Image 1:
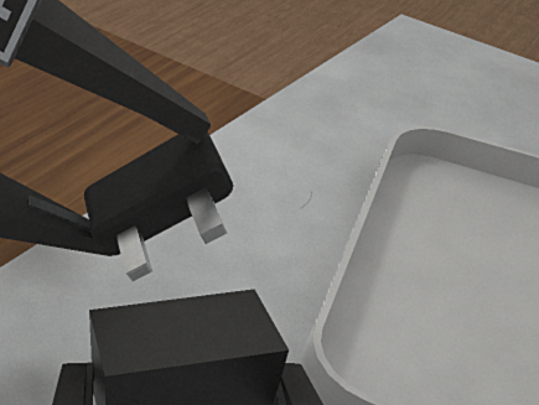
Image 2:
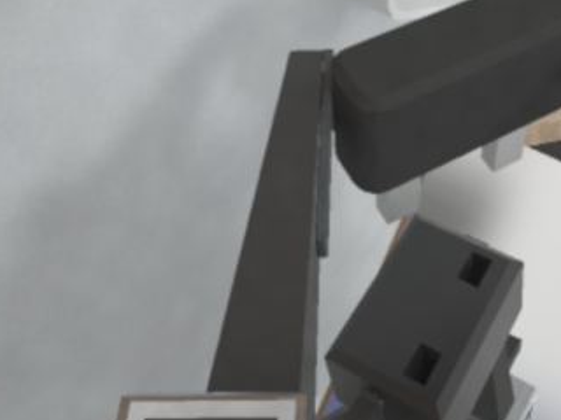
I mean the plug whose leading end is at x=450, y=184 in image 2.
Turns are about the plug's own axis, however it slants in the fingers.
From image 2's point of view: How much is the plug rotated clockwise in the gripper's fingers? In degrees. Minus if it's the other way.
-28.7
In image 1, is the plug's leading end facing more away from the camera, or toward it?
toward
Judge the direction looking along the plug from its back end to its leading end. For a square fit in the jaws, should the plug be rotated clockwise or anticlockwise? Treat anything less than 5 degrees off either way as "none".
clockwise
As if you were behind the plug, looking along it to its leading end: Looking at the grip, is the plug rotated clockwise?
no
